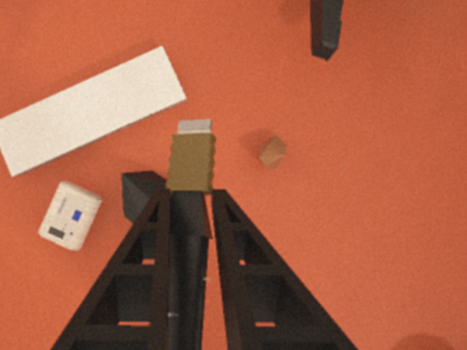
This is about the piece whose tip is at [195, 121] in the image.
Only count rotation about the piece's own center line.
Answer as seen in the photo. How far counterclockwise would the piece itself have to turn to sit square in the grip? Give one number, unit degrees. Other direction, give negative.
-22

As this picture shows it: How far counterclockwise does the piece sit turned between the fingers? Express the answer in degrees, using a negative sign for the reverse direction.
+22

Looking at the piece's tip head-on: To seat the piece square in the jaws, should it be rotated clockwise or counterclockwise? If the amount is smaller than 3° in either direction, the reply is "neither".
Counterclockwise

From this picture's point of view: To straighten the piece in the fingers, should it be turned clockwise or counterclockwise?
Clockwise
